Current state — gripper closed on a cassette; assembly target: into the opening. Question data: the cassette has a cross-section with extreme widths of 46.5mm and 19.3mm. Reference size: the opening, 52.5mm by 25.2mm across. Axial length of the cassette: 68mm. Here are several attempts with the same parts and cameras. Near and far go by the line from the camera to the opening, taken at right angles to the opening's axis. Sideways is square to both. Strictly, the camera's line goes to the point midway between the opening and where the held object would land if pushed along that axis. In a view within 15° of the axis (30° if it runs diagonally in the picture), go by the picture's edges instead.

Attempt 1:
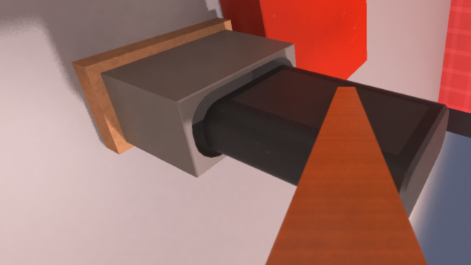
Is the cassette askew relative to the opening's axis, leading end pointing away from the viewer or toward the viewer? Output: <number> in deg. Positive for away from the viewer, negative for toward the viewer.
0
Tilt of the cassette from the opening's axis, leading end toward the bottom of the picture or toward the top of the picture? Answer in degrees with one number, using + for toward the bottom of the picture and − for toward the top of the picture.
0

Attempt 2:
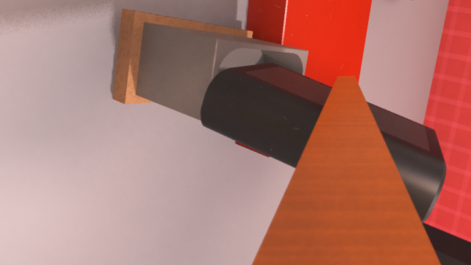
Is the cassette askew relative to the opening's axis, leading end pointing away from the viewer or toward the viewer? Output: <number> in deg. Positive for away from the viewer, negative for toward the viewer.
-19
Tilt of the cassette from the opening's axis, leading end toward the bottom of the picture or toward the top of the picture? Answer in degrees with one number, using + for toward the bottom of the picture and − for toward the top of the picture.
-7

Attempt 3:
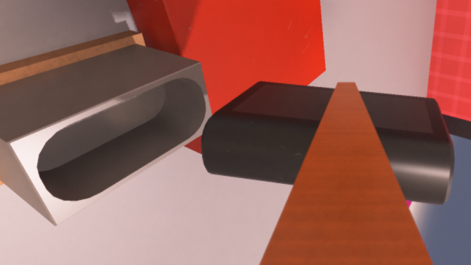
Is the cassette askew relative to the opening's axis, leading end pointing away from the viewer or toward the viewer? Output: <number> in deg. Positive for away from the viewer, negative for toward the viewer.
-15
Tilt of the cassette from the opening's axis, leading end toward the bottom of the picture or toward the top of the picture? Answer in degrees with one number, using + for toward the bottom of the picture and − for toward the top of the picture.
14

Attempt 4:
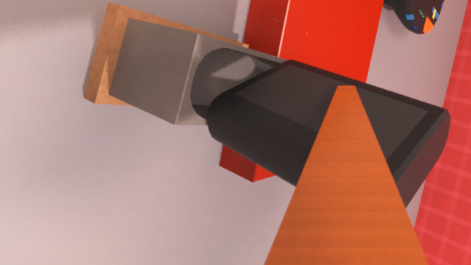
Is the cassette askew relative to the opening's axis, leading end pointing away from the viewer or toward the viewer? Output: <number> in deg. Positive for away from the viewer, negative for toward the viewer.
1
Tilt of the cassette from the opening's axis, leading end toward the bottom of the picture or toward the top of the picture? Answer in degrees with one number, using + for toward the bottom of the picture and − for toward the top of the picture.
-4

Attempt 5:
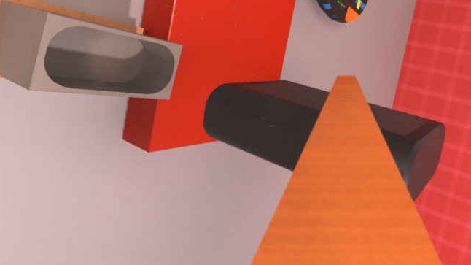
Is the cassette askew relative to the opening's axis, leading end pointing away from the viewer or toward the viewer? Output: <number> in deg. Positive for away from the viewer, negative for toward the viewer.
0
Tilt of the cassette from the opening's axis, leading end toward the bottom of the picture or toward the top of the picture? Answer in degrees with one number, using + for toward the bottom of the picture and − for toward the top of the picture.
0

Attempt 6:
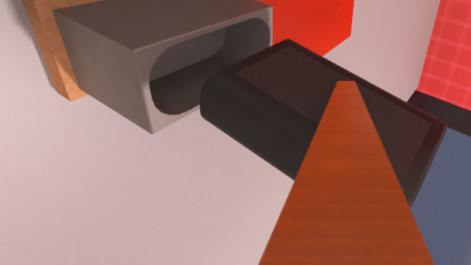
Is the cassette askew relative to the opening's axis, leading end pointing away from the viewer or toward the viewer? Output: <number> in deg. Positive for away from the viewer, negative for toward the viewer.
-6
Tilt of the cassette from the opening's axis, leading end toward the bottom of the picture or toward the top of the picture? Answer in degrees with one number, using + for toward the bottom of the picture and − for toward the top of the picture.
-6

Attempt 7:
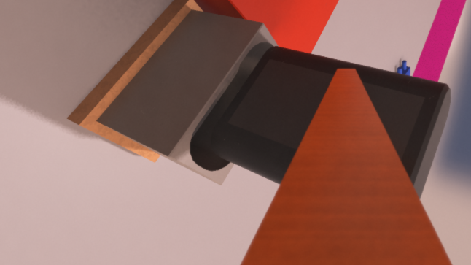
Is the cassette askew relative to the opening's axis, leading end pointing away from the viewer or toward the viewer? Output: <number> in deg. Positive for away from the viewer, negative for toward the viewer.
0
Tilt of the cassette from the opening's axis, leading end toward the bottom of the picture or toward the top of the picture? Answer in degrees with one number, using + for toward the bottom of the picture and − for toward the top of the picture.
0

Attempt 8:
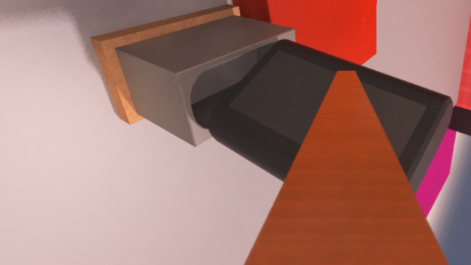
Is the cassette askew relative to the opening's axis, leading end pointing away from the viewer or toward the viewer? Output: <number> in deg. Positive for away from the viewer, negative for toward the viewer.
-3
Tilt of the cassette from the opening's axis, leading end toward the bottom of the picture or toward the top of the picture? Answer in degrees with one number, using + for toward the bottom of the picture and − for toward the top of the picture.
-4
